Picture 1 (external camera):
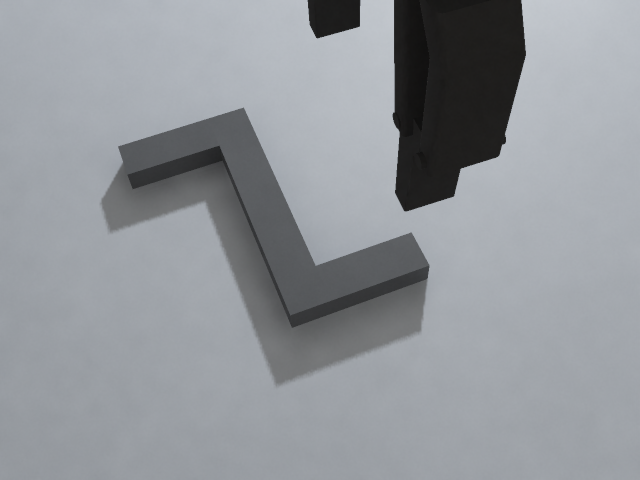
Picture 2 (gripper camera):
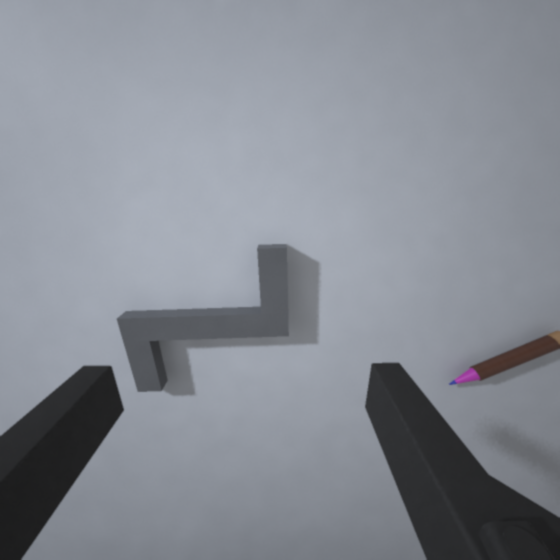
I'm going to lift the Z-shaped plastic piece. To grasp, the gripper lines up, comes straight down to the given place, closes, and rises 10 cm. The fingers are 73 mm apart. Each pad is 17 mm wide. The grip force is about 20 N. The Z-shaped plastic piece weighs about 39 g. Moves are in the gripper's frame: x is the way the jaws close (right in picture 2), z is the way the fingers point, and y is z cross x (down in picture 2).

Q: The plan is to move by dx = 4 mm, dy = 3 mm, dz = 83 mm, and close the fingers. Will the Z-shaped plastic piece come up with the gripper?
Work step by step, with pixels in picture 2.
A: Open fingertips: (208, 289) and (327, 288)
Their height above the table: 21 mm
Way in: clear.
Between the pads: nothing. They close 10 mm short of it.
Answer: No
